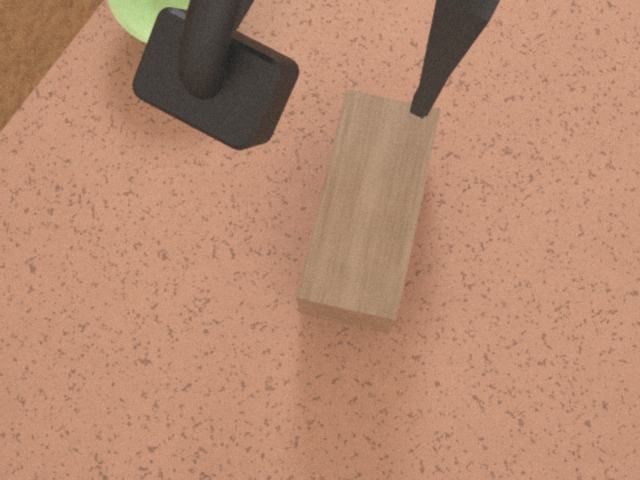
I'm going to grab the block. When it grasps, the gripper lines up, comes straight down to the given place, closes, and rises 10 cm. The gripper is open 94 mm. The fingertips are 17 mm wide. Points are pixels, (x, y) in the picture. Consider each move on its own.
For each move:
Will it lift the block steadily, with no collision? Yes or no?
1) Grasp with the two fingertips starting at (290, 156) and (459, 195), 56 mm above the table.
Yes
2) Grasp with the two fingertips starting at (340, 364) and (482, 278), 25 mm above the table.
No
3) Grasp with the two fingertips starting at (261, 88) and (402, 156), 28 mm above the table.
No
